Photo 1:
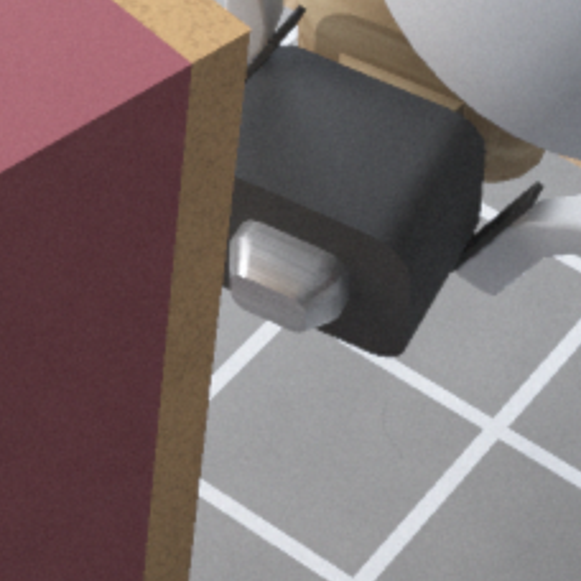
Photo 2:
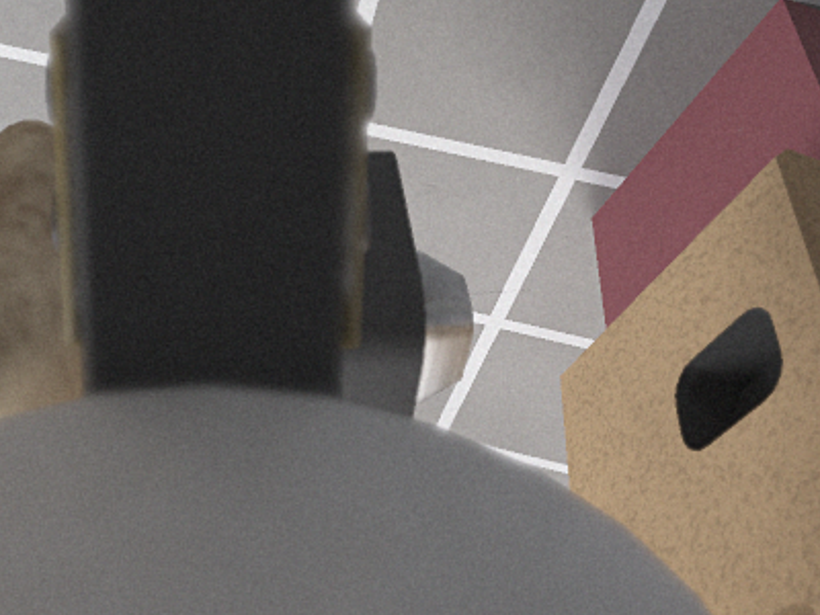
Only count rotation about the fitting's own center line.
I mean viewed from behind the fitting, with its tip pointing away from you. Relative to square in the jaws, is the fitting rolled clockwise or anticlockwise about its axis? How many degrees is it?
clockwise, 25.0°
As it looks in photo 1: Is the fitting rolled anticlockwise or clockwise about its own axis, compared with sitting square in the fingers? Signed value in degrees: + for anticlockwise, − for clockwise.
25.0
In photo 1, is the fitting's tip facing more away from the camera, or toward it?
toward
